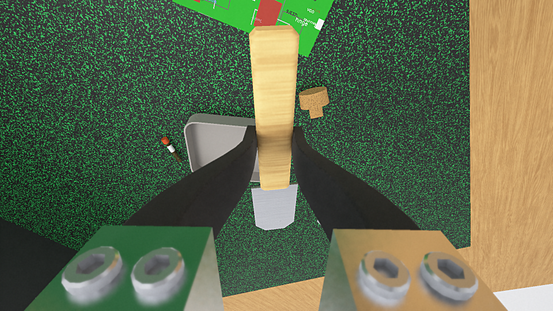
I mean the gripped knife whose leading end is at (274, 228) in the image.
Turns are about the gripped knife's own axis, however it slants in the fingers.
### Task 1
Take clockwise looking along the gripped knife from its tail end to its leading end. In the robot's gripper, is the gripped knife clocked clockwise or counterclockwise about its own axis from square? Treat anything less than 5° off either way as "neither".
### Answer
Counterclockwise
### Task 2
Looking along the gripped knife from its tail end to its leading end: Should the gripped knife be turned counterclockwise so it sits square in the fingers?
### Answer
No
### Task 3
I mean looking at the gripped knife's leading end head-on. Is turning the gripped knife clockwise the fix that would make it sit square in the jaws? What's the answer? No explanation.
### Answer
No
